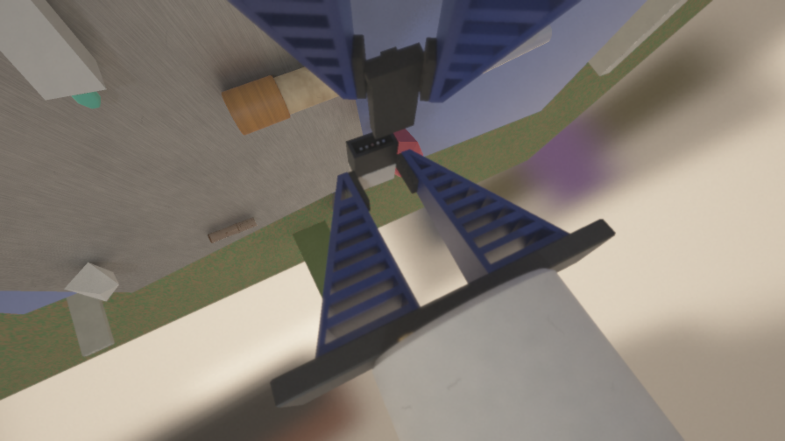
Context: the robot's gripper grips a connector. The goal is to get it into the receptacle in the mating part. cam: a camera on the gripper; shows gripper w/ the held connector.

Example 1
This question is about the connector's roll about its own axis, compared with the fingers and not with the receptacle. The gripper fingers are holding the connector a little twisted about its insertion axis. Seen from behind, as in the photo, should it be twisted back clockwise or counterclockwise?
Clockwise
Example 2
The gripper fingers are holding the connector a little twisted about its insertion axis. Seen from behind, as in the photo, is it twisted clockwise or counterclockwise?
Counterclockwise
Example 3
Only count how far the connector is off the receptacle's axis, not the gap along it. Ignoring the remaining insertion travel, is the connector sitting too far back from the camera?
Yes.
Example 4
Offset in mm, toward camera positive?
-3.0 mm
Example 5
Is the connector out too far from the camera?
Yes
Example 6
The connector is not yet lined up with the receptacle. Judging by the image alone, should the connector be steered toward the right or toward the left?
Toward the left
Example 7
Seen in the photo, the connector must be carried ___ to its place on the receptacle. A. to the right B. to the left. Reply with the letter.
B
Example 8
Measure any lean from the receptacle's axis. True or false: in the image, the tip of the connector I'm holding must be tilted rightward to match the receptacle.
False
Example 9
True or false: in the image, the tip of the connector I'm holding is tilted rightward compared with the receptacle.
True
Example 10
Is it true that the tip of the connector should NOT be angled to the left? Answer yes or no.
no
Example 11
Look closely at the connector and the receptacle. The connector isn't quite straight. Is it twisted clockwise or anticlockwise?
clockwise
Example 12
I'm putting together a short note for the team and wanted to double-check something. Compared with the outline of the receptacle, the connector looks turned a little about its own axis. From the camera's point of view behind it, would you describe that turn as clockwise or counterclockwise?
Clockwise
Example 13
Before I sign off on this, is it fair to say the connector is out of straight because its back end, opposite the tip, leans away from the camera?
No
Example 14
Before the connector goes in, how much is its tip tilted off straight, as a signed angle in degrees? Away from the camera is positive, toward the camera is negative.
+9°
